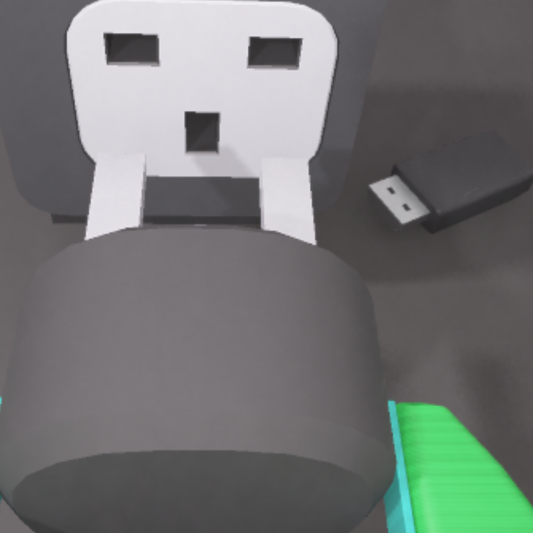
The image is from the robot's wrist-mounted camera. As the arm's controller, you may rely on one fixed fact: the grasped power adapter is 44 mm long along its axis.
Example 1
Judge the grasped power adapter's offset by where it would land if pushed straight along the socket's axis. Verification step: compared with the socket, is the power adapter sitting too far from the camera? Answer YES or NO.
YES
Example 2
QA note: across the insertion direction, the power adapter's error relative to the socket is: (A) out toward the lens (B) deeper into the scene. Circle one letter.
B
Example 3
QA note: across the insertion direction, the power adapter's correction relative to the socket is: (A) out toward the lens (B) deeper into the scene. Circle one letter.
A
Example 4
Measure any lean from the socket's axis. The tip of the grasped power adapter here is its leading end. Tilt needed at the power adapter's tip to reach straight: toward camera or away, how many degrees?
Away, 2°
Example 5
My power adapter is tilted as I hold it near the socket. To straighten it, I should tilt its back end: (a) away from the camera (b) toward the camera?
b
